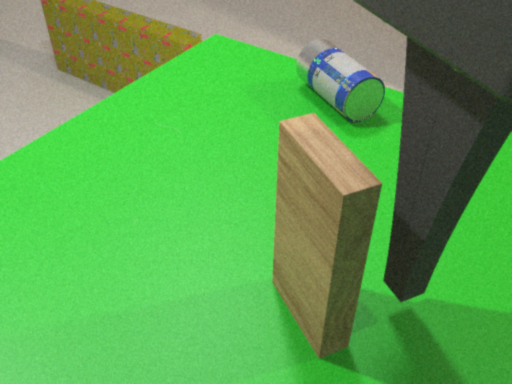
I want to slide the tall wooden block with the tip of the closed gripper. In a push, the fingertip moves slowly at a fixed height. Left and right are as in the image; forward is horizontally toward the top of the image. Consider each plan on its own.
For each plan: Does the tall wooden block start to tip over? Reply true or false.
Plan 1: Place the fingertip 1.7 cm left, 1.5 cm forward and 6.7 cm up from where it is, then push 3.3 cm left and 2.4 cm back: true
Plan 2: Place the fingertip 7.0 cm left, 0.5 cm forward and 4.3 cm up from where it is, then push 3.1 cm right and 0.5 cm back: true
